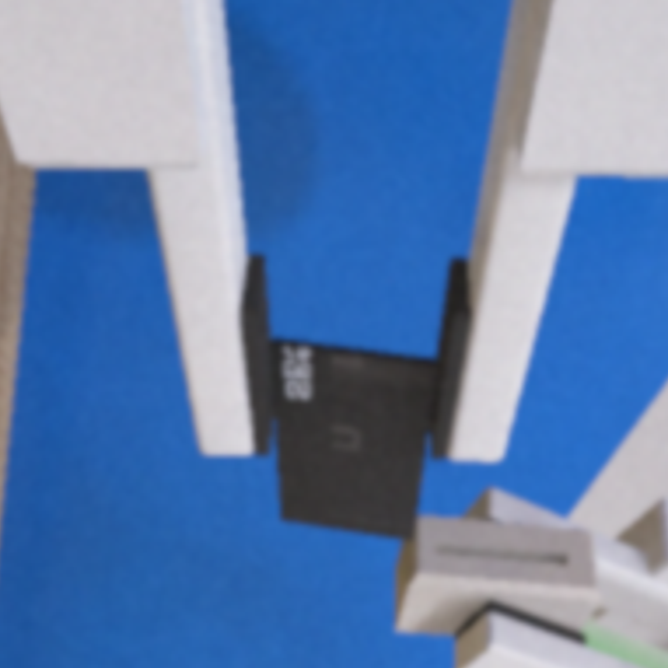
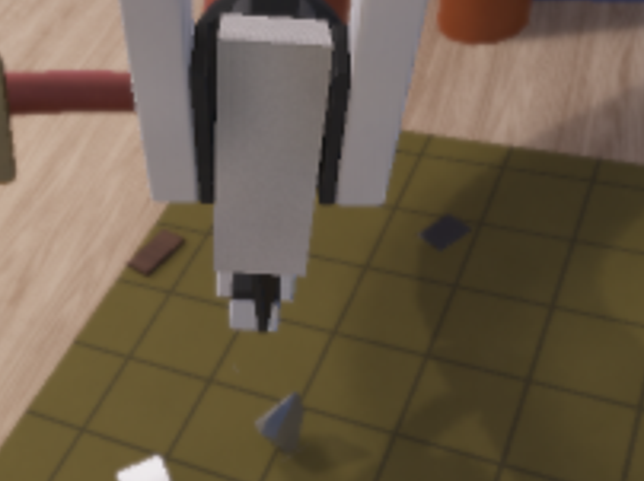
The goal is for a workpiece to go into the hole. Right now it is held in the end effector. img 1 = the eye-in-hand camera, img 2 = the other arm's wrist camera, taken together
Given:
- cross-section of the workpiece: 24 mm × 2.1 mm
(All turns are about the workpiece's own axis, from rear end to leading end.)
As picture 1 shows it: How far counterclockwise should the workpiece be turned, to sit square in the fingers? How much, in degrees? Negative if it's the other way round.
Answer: 10

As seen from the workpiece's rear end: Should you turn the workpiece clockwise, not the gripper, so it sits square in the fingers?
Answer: no

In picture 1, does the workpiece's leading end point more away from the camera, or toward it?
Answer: away

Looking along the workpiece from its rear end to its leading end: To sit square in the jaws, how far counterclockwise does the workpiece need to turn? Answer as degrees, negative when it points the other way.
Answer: 10

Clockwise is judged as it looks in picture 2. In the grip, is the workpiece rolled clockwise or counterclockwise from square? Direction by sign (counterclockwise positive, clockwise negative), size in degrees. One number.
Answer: 10
